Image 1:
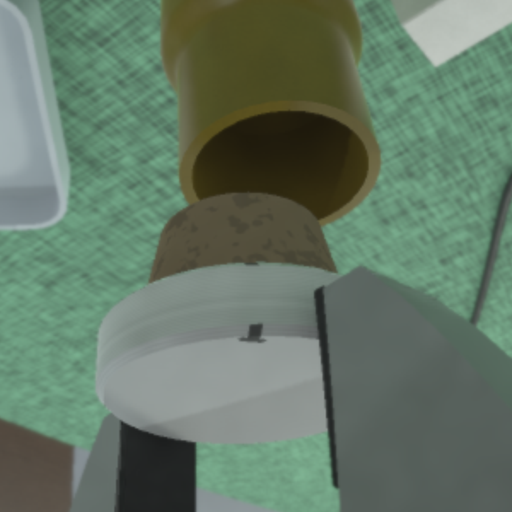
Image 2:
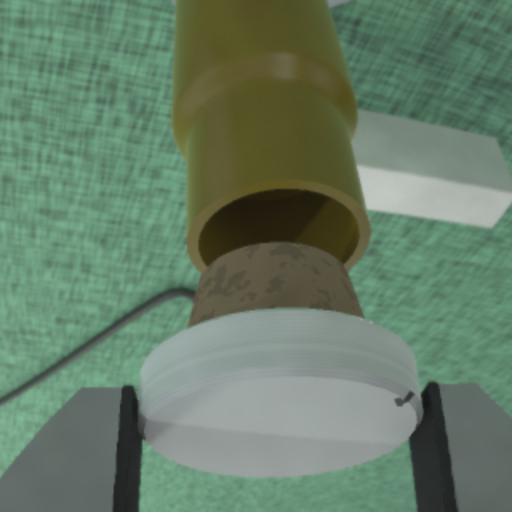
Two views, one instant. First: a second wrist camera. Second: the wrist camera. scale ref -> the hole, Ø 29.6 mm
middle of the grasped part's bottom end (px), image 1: [241, 242]
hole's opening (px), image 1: [281, 175]
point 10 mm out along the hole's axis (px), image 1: [287, 223]
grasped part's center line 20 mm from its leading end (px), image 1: [247, 366]
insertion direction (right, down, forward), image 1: [-0.02, -0.80, 0.60]
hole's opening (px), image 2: [279, 243]
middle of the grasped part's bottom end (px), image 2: [274, 289]
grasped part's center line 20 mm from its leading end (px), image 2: [279, 405]
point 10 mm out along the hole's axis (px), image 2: [284, 289]
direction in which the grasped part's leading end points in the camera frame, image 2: [0.00, -0.81, 0.58]
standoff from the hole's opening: 15.1 mm
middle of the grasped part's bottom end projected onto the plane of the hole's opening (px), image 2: [267, 217]
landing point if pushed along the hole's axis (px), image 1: [235, 167]
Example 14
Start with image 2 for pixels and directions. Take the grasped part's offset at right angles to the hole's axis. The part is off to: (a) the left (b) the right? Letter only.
a
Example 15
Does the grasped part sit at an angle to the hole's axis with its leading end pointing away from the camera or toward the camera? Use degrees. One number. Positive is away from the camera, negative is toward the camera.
0
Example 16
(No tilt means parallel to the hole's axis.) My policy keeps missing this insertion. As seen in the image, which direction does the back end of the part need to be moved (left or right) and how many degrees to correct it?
Right, 2 degrees
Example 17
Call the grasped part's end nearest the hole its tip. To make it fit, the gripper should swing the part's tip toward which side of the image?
Left
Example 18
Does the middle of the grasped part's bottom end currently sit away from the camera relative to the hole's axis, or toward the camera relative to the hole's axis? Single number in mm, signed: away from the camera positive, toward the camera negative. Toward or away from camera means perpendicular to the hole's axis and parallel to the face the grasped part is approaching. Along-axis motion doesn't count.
-7.9
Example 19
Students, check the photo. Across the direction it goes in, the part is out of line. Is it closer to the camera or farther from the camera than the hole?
Closer
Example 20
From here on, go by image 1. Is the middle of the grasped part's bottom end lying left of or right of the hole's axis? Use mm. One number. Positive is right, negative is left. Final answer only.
-7.4
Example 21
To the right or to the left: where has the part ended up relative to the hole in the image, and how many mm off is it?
To the left, 7.4 mm
